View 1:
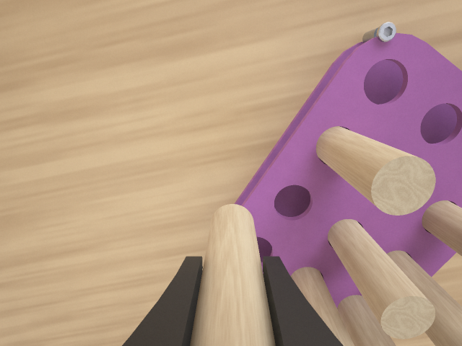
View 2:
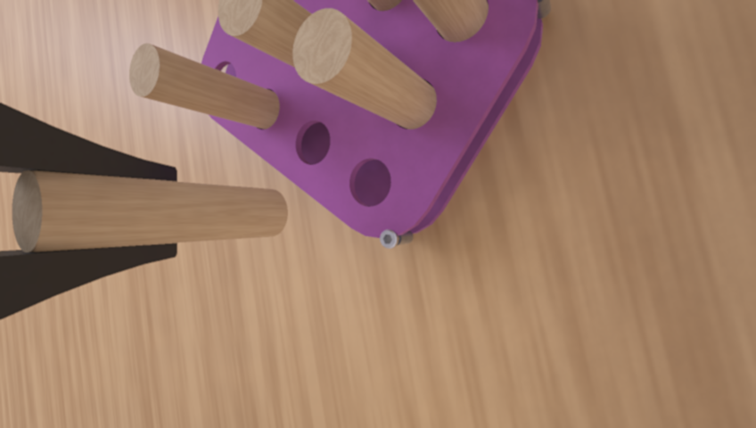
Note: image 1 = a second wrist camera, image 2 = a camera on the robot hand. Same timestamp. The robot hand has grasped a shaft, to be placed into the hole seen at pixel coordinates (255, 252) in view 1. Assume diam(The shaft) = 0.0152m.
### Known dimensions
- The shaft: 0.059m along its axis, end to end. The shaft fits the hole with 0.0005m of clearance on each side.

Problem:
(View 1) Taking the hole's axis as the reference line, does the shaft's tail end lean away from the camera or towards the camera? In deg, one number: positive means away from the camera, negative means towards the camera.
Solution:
-2
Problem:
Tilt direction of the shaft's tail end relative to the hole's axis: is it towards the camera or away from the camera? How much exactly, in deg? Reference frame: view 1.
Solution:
2° towards
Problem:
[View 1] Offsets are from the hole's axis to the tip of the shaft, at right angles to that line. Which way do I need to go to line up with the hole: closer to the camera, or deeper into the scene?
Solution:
Deeper into the scene.
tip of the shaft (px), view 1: (232, 224)
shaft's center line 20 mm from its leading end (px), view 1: (232, 254)
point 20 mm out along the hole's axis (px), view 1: (259, 282)
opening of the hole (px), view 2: (369, 182)
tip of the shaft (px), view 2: (270, 212)
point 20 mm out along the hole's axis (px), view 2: (334, 177)
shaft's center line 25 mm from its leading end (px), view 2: (197, 212)
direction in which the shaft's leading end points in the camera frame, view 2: [0.52, 0.00, 0.85]
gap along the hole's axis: 20.2 mm
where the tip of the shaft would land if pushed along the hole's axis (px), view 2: (311, 213)
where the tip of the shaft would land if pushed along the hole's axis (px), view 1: (232, 201)
